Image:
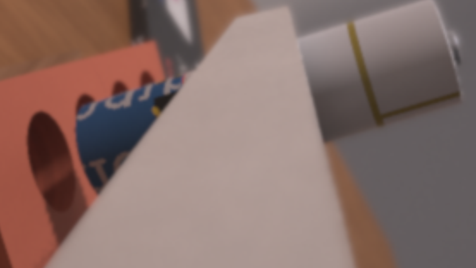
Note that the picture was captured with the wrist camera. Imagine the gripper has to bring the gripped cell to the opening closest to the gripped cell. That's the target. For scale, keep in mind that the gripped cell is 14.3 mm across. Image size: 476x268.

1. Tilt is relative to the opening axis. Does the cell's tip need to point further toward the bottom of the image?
No
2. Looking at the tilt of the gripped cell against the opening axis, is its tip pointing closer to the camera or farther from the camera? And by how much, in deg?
2° farther
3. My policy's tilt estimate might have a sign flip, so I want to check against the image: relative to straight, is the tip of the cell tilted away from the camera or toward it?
The tip is tilted away from the camera.
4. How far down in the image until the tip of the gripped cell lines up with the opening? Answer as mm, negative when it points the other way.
-0.6
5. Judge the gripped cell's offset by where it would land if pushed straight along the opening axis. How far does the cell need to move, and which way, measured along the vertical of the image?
0.6 mm toward the top
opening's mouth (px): (52, 161)
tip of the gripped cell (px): (97, 154)
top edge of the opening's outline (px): (40, 111)
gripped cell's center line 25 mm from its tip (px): (266, 104)
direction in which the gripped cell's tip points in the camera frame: [-0.95, 0.28, 0.16]
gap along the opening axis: 6.9 mm
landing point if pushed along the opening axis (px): (54, 165)
